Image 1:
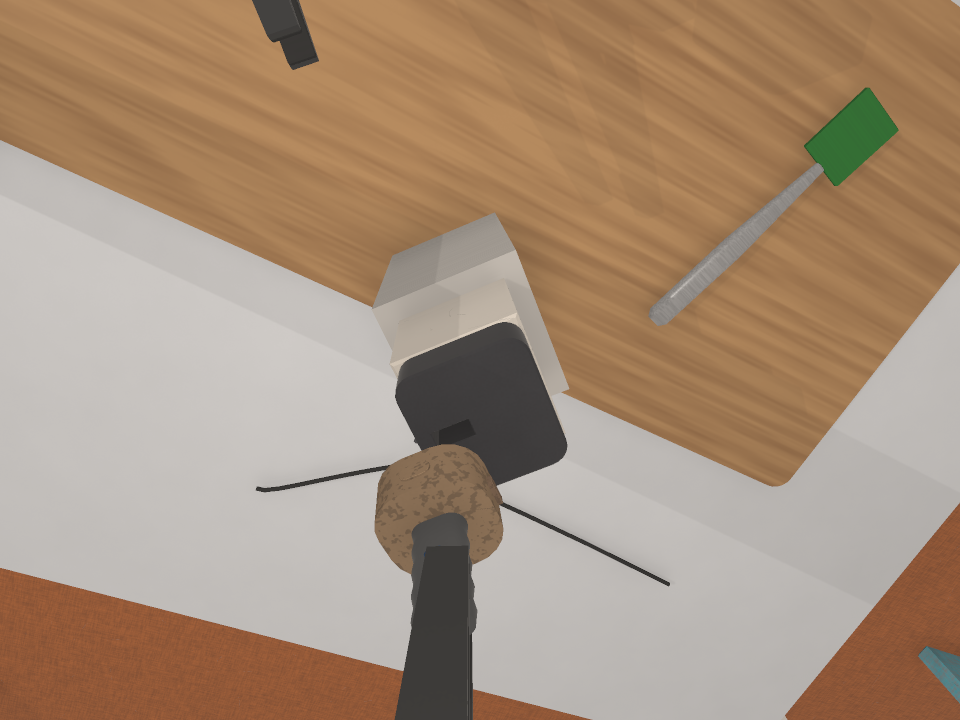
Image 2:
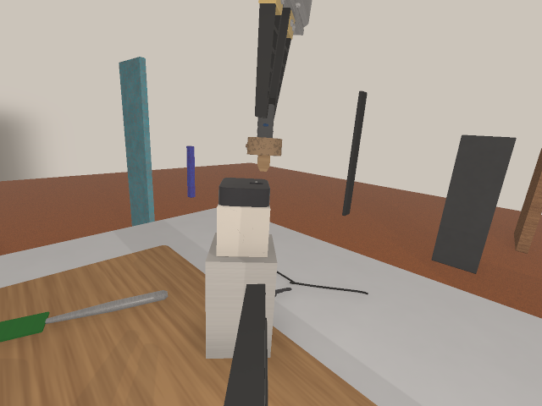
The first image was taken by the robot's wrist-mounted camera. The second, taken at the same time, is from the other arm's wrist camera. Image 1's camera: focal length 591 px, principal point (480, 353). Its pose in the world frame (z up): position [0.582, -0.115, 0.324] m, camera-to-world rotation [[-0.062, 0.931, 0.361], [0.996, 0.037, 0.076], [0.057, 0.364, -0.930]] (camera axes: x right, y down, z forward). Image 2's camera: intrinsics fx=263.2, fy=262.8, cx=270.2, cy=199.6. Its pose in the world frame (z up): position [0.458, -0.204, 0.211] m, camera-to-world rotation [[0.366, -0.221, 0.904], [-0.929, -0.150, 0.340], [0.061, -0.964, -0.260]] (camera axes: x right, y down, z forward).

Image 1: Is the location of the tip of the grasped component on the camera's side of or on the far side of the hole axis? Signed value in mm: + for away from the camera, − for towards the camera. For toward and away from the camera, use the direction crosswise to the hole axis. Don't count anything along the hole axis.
+2

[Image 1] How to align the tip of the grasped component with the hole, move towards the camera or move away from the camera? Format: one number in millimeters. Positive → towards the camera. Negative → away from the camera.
+2

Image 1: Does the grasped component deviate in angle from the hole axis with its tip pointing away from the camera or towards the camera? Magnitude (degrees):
Towards, 5°

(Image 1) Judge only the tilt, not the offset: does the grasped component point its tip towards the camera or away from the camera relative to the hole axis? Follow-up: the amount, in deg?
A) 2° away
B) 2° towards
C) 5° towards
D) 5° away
C

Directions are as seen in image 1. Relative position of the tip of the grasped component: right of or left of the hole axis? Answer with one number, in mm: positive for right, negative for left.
-5

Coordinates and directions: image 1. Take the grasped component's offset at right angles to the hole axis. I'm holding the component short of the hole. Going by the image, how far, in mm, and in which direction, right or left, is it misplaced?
5 mm, left

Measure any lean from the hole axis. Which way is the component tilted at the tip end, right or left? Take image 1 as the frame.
Left

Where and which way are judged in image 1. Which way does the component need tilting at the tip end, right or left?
Right

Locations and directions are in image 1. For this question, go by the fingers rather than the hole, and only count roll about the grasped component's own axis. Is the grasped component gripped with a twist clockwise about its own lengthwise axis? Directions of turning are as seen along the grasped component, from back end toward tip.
No
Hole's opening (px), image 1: (453, 434)
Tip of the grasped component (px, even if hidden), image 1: (436, 460)
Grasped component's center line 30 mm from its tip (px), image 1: (440, 534)
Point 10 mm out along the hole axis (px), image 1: (454, 451)
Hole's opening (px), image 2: (256, 183)
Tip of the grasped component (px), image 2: (263, 171)
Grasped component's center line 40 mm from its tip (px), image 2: (265, 125)
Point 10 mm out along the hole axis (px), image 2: (256, 172)
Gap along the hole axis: 11 mm
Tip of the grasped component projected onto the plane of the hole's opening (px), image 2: (262, 183)
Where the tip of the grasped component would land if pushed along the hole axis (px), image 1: (436, 441)
